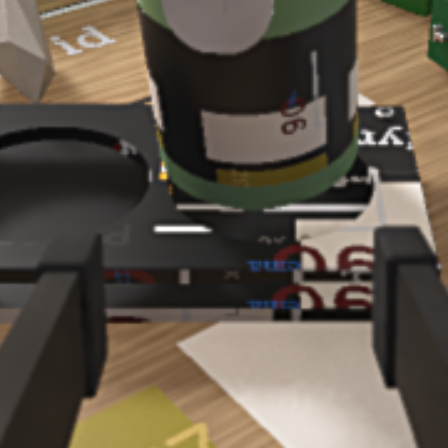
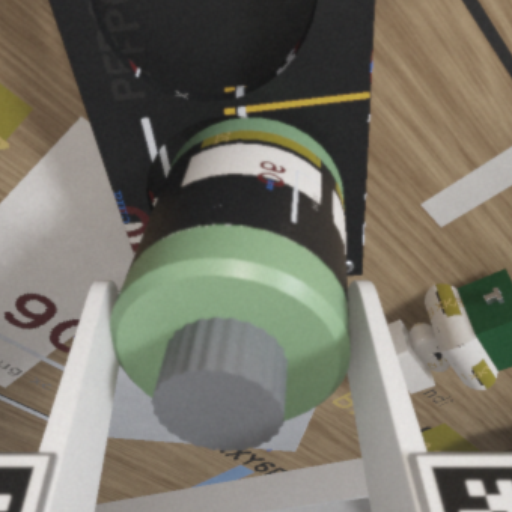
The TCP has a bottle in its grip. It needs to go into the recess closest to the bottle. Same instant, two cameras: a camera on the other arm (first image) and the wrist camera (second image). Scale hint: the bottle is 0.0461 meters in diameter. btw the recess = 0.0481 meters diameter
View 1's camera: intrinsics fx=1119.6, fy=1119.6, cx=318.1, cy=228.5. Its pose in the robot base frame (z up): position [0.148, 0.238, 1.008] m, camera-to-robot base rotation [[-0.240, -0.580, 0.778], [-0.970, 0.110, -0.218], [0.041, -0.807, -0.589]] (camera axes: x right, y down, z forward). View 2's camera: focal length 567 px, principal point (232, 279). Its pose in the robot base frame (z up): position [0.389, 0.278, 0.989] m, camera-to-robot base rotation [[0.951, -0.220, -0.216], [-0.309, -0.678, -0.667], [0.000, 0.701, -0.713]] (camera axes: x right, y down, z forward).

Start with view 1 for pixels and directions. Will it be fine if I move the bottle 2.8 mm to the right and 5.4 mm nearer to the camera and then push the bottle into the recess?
No. Swing the bottle's tail end 4.2° to the right and 6.5° further from the camera, pivoting on its leading end. Then make that move, and guide it straight in.
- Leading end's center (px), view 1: (260, 150)
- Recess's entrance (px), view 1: (271, 181)
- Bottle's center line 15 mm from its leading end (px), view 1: (256, 98)
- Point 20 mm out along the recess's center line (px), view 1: (273, 106)
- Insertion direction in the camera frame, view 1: [-0.04, 0.81, 0.59]
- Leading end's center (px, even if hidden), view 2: (254, 196)
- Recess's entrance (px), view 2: (234, 196)
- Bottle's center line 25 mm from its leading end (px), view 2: (244, 255)
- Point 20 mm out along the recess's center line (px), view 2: (234, 244)
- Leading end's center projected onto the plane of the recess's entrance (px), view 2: (253, 185)
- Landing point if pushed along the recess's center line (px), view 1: (260, 168)

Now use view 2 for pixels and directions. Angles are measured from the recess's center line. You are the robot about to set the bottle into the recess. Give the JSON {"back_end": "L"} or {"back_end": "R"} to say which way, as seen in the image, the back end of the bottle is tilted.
{"back_end": "L"}

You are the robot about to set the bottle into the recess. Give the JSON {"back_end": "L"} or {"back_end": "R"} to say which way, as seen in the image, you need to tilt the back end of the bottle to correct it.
{"back_end": "R"}
